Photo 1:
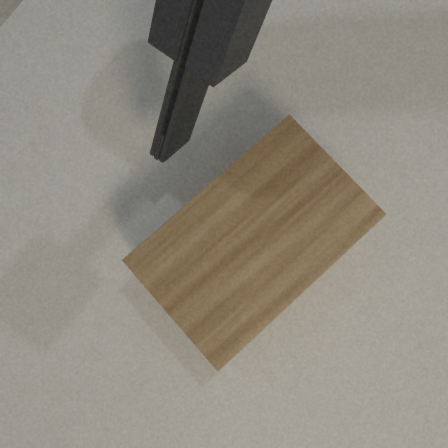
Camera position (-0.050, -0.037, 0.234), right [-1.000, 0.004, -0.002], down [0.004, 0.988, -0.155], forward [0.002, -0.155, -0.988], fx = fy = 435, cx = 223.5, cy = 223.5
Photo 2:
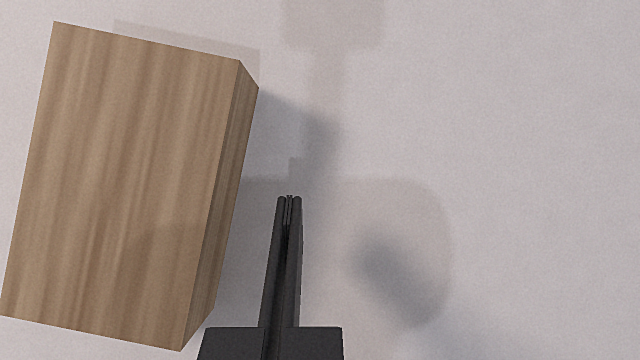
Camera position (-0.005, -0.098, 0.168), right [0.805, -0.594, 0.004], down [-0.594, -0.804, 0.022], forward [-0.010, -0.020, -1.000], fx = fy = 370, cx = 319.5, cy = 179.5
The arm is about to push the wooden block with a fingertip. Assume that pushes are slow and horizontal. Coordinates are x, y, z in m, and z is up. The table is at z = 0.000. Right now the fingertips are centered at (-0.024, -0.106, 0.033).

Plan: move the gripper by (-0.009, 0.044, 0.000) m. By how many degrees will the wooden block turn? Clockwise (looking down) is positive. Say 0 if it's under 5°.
-15
